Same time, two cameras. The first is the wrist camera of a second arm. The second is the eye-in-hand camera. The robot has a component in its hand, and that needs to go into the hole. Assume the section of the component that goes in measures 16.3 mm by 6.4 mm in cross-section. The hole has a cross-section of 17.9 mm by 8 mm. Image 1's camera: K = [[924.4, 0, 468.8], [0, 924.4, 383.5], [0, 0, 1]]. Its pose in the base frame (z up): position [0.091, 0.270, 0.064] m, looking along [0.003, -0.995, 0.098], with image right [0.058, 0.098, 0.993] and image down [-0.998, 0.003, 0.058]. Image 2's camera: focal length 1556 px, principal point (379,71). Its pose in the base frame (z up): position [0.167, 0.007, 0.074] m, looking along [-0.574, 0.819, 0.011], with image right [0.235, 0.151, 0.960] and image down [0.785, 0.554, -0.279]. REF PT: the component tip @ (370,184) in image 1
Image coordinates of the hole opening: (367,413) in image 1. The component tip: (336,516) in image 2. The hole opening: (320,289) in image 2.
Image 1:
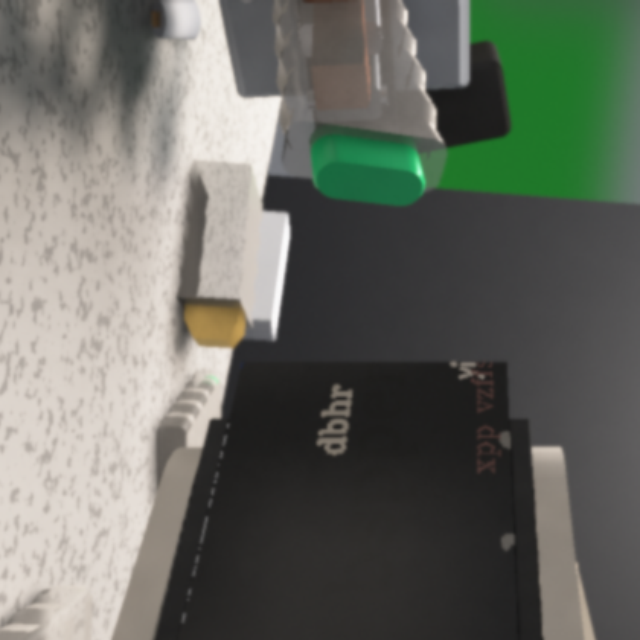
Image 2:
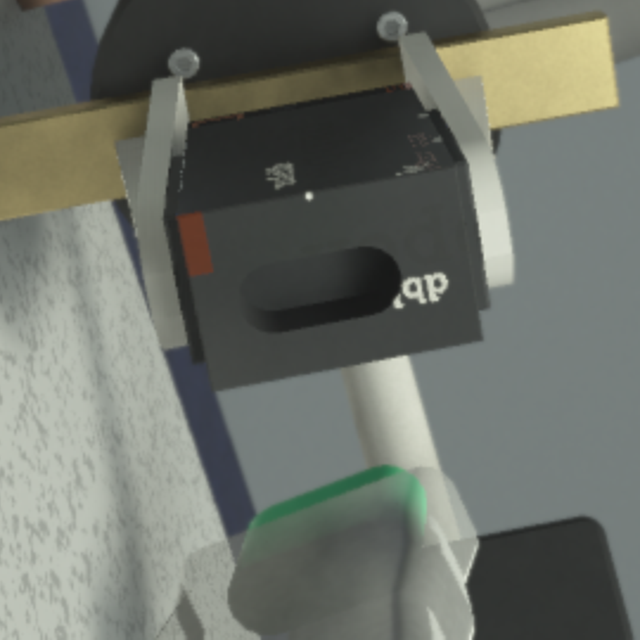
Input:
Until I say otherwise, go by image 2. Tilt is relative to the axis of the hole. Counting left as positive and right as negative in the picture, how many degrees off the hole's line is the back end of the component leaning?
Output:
10°
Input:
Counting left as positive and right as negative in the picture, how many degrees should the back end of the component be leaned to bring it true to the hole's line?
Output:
-10°
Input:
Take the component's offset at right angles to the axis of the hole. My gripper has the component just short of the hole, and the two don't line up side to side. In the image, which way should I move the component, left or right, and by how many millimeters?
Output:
Right, 2 mm
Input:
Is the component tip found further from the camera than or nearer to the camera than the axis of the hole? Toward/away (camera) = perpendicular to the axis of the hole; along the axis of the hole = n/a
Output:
further
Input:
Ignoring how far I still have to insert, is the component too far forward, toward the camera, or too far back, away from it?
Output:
It's too far back.
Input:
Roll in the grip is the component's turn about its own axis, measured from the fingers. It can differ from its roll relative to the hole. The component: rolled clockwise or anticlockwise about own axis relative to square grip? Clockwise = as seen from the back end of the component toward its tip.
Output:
anticlockwise
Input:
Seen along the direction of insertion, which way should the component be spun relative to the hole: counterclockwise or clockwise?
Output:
It should be spun clockwise.
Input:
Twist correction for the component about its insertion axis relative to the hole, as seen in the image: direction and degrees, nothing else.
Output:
clockwise 15°
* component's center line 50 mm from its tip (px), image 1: (342,28)
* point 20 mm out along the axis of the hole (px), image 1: (378,303)
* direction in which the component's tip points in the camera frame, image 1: [0.17, 0.71, -0.68]
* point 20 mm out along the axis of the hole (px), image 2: (331,359)
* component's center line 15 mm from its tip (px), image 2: (315,612)
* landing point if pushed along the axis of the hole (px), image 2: (313,352)
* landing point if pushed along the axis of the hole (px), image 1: (346,374)
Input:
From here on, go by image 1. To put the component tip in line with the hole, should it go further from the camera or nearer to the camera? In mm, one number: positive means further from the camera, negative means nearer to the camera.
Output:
7
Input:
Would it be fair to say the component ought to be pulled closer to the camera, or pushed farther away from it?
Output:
pushed
